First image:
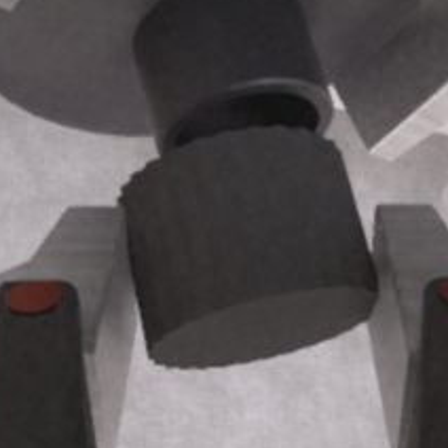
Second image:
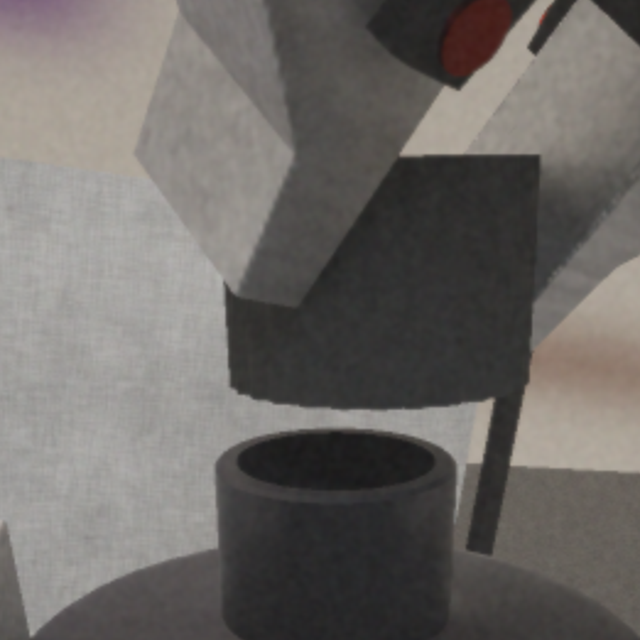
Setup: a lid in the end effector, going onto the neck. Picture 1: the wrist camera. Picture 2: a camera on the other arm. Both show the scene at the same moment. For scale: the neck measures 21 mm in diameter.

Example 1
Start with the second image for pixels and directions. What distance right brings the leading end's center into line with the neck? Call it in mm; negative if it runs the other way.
-4
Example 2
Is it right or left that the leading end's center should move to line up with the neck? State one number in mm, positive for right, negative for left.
-4
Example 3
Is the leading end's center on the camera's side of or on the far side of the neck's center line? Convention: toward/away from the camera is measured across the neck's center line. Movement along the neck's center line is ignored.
far side
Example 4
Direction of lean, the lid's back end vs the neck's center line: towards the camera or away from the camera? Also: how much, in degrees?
away, 2°
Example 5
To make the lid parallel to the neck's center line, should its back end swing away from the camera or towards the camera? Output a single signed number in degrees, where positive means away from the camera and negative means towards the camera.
-2
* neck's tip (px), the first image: (247, 135)
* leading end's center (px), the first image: (231, 185)
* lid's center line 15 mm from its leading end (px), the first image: (262, 312)
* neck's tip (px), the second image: (335, 458)
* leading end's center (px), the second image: (378, 379)
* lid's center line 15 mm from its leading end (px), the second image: (377, 188)
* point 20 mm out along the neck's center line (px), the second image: (335, 210)
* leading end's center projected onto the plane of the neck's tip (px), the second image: (377, 454)
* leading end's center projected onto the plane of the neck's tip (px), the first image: (217, 134)
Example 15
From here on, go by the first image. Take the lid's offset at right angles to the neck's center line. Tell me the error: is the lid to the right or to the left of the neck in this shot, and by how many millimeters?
To the left, 3 millimeters
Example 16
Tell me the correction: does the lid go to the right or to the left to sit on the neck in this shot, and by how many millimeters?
To the right, 3 millimeters
